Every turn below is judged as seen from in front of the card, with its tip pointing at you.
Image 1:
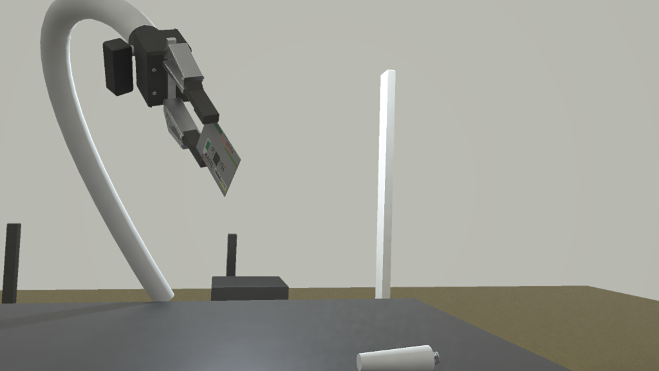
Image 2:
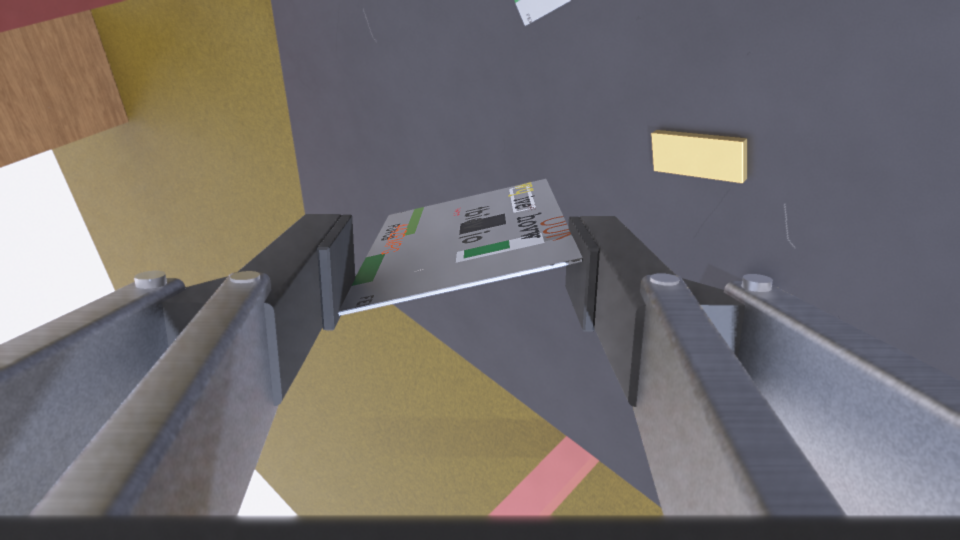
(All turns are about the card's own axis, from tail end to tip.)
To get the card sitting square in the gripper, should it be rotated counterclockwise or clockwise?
counterclockwise
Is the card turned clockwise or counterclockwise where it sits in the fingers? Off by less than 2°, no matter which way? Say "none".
clockwise
